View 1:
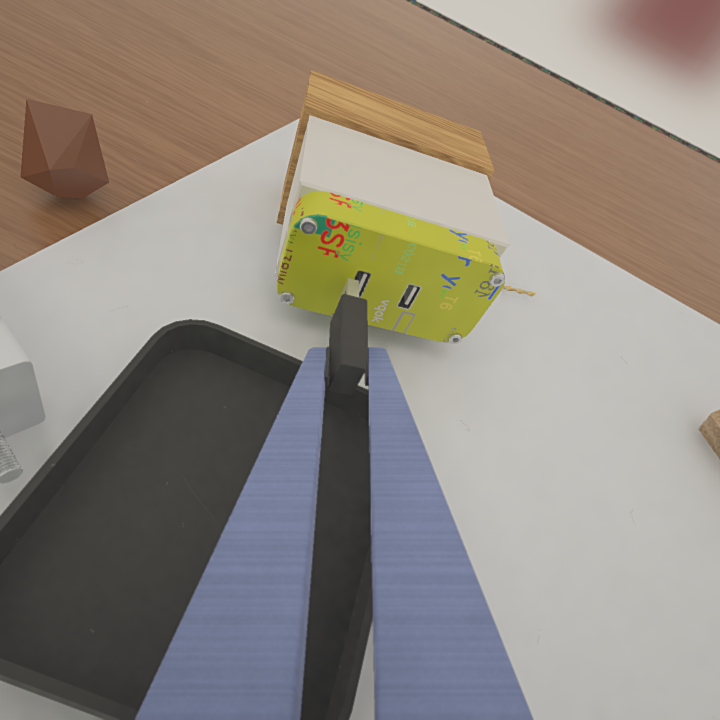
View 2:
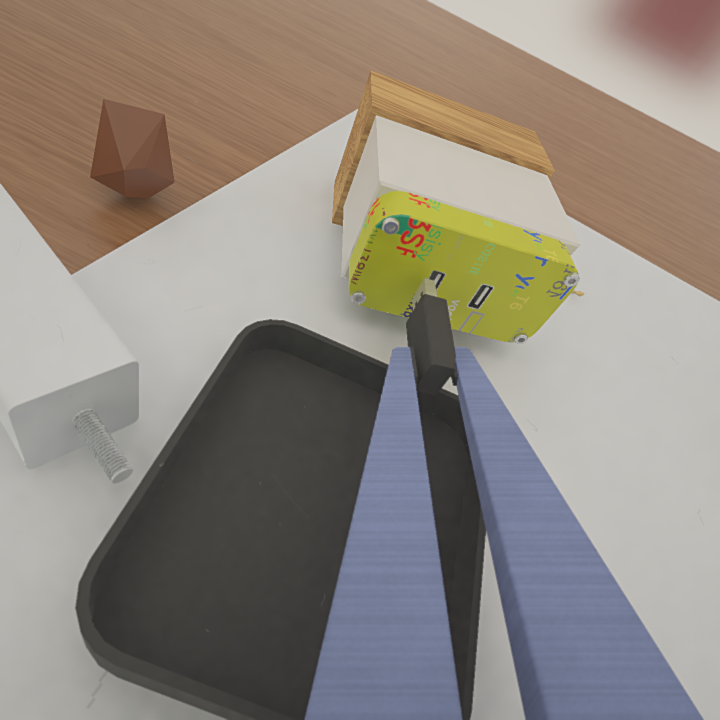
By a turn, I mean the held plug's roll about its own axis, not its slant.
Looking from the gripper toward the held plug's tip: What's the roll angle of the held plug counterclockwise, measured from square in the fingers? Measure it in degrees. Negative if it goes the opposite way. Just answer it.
-19
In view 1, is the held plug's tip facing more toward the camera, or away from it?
away
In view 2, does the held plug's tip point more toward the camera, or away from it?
away
